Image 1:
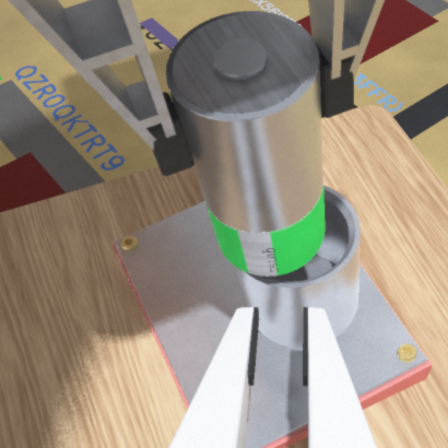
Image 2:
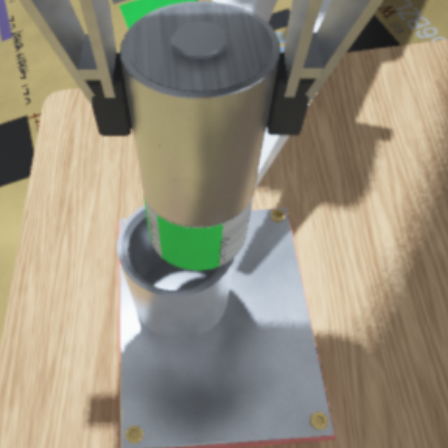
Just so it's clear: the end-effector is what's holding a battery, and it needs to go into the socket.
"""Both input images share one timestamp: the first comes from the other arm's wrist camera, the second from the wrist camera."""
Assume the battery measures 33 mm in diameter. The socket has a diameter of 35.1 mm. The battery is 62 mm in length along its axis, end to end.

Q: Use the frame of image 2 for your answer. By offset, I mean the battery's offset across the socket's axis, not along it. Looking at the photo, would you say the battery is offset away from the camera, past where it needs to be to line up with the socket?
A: Yes
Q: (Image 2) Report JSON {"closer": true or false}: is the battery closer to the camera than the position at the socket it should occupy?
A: {"closer": false}
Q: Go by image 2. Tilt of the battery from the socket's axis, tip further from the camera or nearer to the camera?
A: Nearer
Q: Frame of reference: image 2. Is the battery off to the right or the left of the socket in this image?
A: The right
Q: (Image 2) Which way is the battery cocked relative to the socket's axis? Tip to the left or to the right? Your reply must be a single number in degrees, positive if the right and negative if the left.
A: 0
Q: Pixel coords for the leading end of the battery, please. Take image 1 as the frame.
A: (271, 230)
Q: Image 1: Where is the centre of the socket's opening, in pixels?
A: (293, 231)
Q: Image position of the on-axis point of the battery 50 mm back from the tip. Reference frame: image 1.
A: (248, 102)
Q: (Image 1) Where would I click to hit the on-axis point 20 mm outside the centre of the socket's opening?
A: (288, 189)
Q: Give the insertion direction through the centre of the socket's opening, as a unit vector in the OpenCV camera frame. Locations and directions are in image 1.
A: [0.08, 0.45, 0.89]
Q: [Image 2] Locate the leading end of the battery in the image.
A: (197, 229)
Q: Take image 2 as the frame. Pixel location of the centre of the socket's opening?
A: (176, 243)
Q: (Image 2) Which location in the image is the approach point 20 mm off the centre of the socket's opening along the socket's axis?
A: (173, 207)
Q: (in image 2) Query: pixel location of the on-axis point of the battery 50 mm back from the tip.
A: (199, 93)
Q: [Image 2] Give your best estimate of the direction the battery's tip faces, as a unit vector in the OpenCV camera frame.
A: [0.02, 0.44, 0.90]
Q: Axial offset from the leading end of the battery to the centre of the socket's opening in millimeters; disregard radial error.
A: 6.5 mm
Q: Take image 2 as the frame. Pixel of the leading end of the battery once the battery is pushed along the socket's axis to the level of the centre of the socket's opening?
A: (197, 240)
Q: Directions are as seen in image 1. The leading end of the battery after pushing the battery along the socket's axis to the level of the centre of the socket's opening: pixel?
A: (273, 243)
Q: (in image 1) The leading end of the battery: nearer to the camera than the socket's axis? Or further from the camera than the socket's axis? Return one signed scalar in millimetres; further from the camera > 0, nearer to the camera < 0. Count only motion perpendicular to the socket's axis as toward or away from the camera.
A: -3.1
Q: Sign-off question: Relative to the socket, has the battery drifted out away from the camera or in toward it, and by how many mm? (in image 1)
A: In toward the camera, 3.1 mm
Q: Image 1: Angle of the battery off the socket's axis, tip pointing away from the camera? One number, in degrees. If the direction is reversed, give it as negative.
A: 2
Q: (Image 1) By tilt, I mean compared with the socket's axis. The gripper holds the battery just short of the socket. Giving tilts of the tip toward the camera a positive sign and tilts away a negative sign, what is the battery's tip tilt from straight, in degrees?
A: -2°
